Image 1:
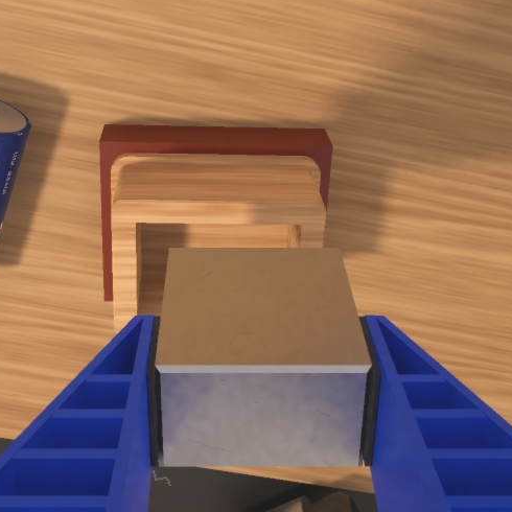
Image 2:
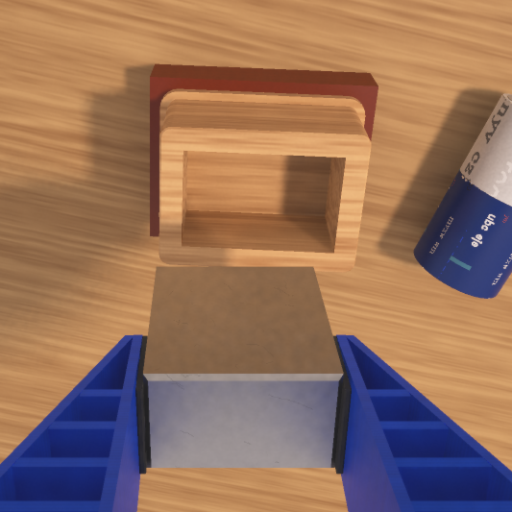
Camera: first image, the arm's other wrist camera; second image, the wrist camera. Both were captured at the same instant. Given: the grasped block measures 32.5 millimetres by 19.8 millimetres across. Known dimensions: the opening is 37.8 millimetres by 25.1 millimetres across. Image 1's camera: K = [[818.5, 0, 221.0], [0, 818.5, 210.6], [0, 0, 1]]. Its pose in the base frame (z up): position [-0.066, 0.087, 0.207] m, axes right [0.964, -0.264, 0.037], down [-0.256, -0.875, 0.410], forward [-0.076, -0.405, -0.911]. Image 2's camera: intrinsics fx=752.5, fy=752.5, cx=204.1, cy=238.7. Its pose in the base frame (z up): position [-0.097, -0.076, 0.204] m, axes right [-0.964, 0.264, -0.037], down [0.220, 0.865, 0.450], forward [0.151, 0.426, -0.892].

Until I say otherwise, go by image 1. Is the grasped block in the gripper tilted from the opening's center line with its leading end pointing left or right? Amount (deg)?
right, 2°

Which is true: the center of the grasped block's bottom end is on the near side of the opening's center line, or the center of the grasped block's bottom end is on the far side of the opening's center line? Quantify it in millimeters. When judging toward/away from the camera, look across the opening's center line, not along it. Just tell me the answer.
near side, 10.7 mm

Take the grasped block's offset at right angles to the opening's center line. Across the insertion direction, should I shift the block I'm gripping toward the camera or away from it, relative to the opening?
I should shift it away from the camera.

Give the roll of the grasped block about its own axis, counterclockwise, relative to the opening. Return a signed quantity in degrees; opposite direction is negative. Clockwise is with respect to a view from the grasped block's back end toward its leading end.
2

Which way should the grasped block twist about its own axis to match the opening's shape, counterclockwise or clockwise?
clockwise
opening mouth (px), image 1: (217, 272)
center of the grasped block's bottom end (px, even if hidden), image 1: (253, 289)
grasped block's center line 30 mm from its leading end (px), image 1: (259, 384)
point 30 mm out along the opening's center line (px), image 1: (222, 344)
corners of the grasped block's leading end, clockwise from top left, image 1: (173, 249), (334, 249), (328, 328), (176, 328)
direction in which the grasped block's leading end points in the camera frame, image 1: [0.00, -0.43, 0.90]
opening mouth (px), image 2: (260, 203)
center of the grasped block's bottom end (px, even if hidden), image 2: (233, 306)
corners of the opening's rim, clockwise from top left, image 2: (183, 150), (345, 157), (334, 253), (181, 246)
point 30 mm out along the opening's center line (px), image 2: (265, 263)
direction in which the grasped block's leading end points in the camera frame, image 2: [0.00, -0.43, 0.90]
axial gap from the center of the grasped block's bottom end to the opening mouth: 28.4 mm
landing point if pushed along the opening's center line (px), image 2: (234, 245)
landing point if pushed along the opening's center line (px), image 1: (244, 228)

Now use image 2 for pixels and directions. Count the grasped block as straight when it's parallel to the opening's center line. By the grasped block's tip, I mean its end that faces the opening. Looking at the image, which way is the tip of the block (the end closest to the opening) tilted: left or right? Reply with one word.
left

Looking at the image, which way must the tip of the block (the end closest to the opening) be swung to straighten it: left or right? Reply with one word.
right
